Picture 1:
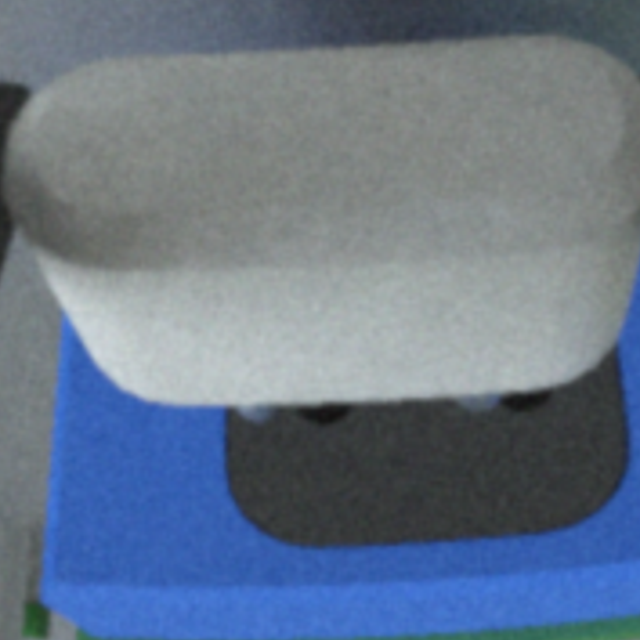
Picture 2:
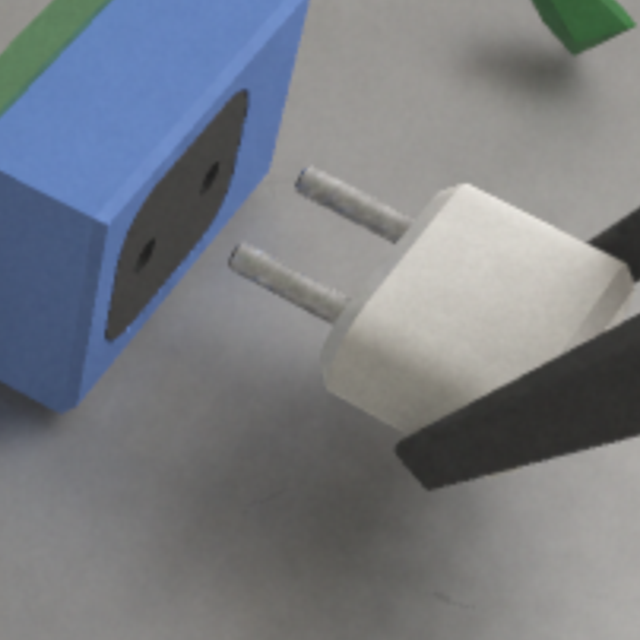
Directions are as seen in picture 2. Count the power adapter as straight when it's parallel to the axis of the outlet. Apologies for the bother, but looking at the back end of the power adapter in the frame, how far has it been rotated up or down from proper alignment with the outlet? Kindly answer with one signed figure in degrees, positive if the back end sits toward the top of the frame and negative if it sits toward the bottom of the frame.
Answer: -1.6°
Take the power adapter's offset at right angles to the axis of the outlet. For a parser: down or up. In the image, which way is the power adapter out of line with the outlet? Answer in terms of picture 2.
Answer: up
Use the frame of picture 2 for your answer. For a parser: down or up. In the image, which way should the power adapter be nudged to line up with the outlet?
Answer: down
